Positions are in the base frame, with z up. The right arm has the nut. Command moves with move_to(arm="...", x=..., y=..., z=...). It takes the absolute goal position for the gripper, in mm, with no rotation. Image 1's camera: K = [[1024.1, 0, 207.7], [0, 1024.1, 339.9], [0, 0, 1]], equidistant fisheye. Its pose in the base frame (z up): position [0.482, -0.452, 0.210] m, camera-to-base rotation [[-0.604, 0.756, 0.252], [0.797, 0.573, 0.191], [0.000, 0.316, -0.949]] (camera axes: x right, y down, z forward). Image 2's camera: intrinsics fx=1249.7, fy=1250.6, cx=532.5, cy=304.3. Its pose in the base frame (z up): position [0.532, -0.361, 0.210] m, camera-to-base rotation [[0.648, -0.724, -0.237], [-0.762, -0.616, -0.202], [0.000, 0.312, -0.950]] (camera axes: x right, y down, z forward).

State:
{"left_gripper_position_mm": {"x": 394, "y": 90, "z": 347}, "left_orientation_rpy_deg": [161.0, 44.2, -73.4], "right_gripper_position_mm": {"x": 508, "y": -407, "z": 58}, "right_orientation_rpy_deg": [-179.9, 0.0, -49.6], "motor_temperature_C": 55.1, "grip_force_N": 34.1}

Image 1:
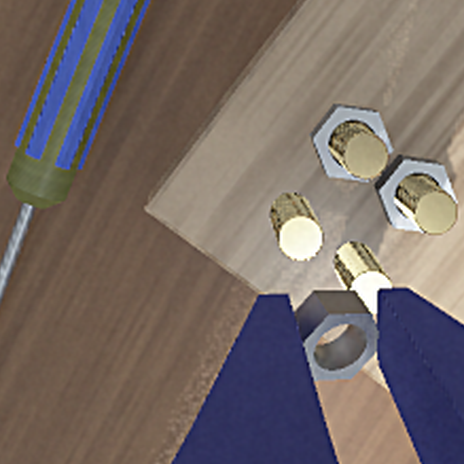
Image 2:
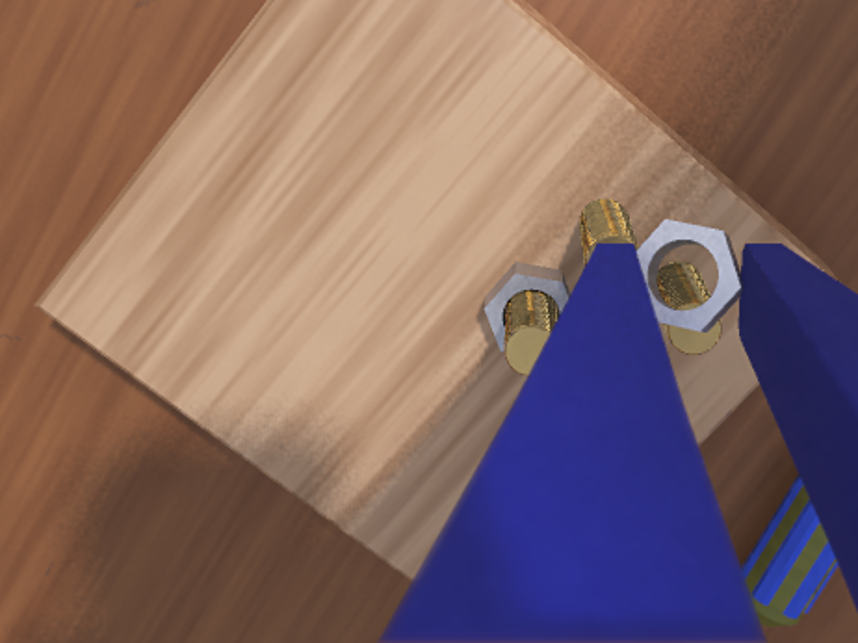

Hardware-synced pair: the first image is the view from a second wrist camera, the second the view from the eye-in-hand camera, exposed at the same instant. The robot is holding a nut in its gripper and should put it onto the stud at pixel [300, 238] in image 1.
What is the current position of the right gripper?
{"x": 508, "y": -407, "z": 58}
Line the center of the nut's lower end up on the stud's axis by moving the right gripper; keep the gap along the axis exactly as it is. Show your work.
Now at {"x": 508, "y": -407, "z": 58}
Move by {"x": -7, "y": -9, "z": 0}
x: 508 - 7 = 501
y: -407 - 9 = -416
z: 58 + 0 = 58
Answer: move_to(arm="right", x=501, y=-416, z=58)
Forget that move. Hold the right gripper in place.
move_to(arm="right", x=508, y=-407, z=58)
